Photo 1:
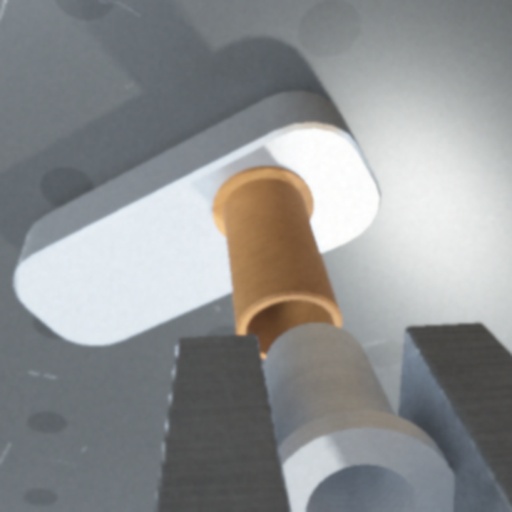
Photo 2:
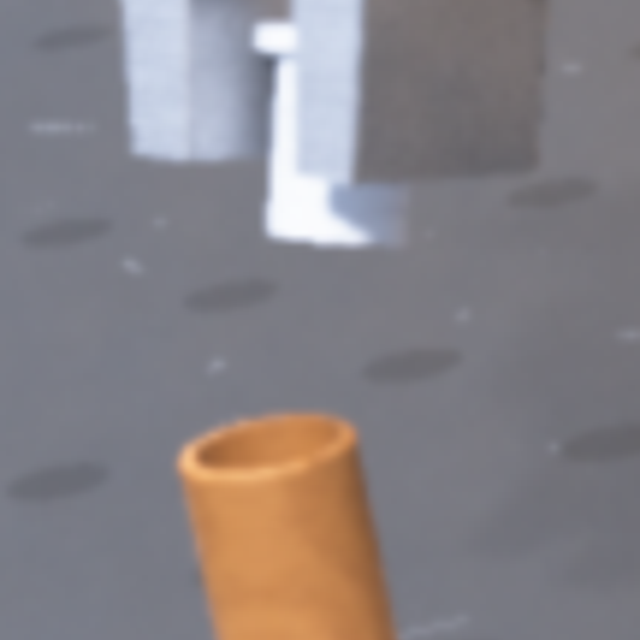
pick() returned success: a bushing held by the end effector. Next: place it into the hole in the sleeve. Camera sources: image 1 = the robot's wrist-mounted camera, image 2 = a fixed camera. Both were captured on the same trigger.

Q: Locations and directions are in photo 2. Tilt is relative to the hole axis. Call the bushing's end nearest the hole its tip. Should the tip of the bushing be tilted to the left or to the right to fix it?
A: The tip should be tilted to the right.
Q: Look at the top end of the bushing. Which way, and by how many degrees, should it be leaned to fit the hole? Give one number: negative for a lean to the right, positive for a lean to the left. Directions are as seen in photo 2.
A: +15°
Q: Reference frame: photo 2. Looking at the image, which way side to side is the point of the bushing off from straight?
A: Left
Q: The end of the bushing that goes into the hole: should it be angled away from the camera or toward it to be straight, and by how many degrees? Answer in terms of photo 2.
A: Away from the camera, 14°
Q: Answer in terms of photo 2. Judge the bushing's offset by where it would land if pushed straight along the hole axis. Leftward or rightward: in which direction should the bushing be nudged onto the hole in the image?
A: Leftward
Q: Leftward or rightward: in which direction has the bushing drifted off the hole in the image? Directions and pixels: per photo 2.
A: Rightward
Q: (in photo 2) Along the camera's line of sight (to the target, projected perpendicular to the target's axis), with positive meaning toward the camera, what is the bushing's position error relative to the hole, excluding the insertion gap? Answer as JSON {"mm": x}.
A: {"mm": -8.1}
